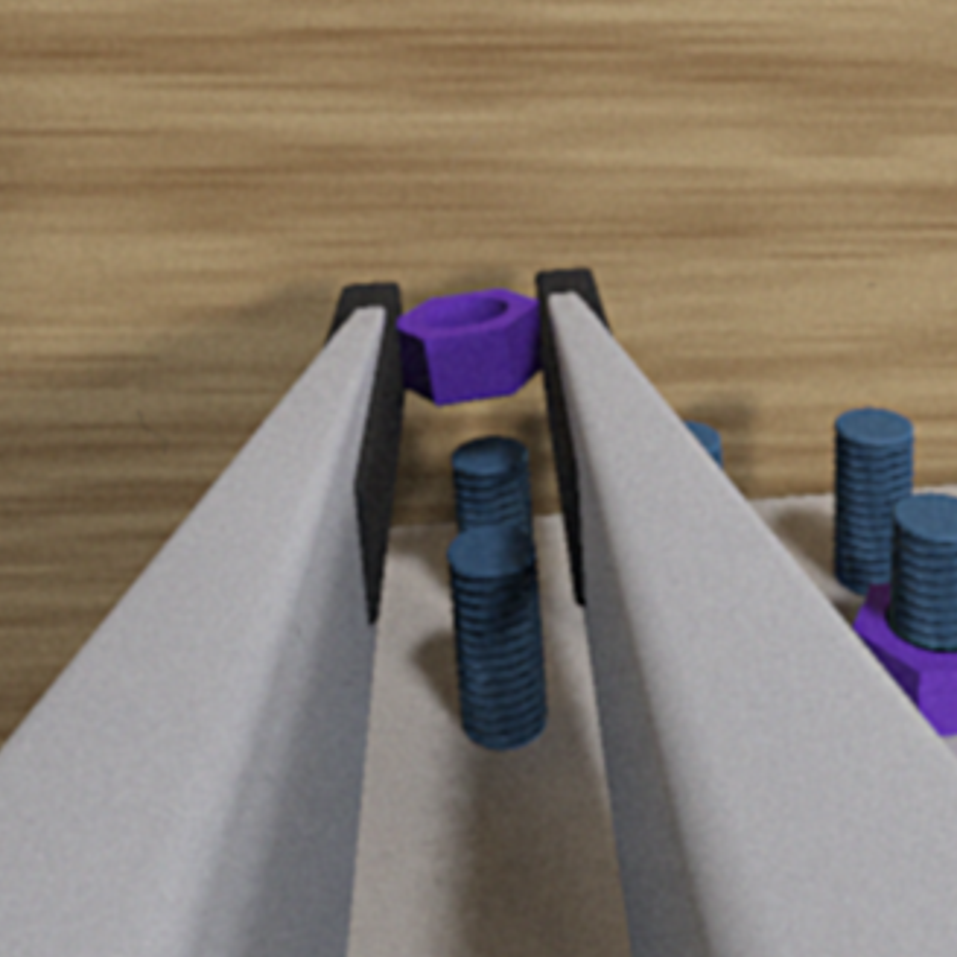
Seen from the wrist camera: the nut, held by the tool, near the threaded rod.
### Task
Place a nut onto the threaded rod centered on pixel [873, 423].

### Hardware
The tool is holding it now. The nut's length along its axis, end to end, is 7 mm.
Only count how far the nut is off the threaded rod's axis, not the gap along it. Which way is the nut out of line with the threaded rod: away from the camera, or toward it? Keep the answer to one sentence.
It is out of line toward the camera.
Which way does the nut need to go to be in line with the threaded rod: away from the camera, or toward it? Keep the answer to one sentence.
It needs to go away from the camera.
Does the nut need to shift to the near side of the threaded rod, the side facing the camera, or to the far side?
far
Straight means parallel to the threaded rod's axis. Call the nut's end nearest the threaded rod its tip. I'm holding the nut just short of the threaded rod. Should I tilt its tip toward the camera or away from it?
Away from the camera.
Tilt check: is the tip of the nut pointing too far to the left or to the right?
right
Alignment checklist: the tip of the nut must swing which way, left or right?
left
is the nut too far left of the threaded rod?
yes
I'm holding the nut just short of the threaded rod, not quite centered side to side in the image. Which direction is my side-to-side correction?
Rightward.
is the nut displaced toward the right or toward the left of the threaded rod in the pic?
toward the left
